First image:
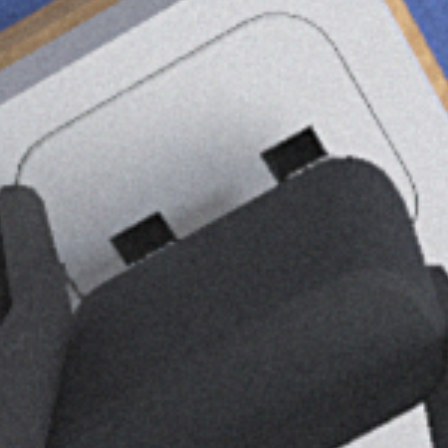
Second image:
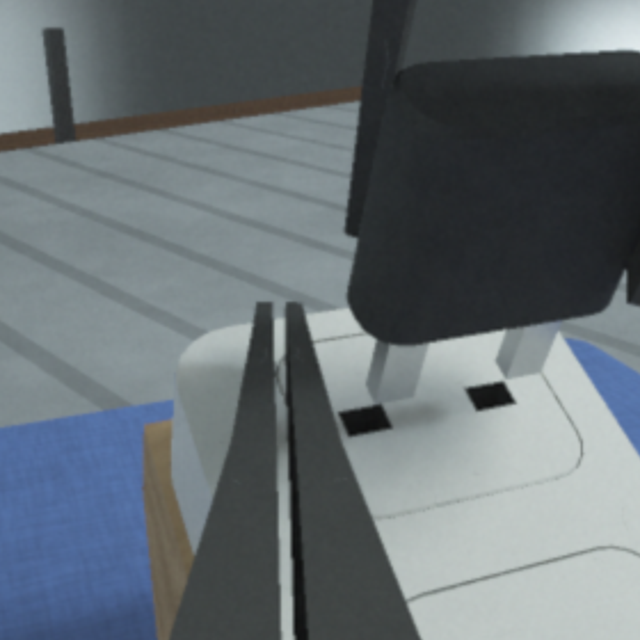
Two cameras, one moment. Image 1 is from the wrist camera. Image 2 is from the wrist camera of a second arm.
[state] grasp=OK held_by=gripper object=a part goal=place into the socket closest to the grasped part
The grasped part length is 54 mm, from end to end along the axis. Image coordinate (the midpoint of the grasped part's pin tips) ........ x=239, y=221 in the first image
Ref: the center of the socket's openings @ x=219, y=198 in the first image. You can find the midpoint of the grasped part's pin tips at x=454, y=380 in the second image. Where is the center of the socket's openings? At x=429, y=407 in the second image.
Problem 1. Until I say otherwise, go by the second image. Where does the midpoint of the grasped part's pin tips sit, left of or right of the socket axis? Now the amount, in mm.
right, 2.4 mm
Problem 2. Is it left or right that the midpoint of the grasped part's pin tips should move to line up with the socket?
left
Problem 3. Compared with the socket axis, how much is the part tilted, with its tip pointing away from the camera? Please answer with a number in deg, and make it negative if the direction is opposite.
0.0
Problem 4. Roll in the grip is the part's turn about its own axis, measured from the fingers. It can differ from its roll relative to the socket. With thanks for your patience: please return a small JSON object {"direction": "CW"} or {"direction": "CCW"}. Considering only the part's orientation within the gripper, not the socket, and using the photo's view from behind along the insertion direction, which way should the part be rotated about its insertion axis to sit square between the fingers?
{"direction": "CW"}
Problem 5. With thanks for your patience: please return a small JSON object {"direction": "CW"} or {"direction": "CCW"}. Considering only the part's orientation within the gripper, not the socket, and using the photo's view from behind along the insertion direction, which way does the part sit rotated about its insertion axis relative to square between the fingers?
{"direction": "CCW"}
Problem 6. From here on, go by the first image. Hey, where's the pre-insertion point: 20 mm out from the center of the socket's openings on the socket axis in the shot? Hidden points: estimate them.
x=219, y=255
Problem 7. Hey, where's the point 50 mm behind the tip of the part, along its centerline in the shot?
x=244, y=404
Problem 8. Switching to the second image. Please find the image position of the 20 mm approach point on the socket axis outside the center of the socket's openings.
x=456, y=320
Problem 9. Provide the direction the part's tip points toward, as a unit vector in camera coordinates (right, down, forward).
[-0.16, 0.69, 0.70]
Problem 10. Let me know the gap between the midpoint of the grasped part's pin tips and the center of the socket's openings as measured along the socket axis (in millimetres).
7.7 mm
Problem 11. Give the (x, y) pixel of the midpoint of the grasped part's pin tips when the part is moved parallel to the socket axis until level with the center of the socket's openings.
x=443, y=412
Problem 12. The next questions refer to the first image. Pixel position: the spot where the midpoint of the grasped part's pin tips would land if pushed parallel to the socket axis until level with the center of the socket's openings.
x=238, y=201
